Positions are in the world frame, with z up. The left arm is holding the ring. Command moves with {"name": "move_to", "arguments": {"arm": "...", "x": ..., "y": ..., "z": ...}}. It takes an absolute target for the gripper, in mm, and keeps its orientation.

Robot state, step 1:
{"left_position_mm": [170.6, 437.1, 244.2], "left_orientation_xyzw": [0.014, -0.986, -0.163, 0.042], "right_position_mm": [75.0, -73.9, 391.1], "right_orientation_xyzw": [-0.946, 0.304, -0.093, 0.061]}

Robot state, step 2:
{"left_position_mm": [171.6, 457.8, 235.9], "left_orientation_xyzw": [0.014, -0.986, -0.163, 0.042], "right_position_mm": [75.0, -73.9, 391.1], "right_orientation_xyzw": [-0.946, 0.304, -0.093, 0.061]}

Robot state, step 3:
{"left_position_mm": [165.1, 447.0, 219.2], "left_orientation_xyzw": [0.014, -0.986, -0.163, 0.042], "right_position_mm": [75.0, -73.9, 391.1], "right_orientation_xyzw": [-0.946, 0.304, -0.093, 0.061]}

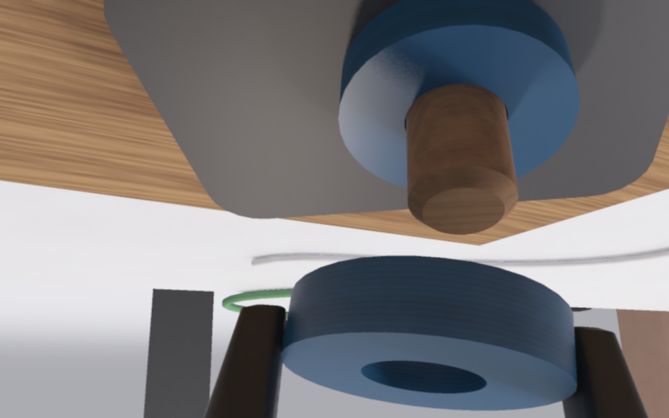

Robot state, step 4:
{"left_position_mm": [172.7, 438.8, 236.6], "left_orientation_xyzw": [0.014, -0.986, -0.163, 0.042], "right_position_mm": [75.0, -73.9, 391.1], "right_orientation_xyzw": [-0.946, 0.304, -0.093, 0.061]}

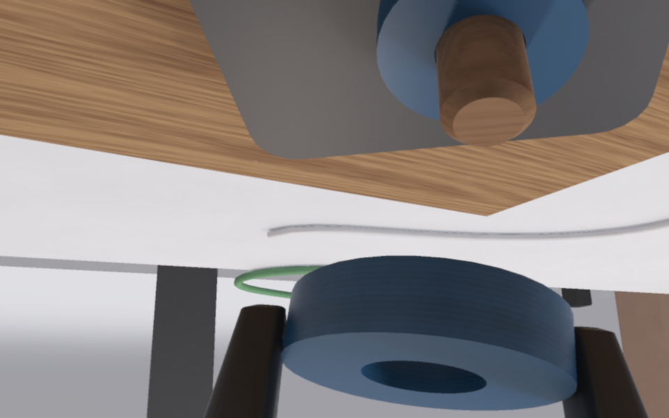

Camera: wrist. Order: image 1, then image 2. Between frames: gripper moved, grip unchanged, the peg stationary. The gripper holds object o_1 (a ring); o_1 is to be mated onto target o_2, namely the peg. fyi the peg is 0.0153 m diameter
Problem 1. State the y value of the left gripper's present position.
438.8 mm
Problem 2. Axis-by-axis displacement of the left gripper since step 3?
[7.6, -8.2, 17.4]
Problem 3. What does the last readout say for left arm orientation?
[0.014, -0.986, -0.163, 0.042]
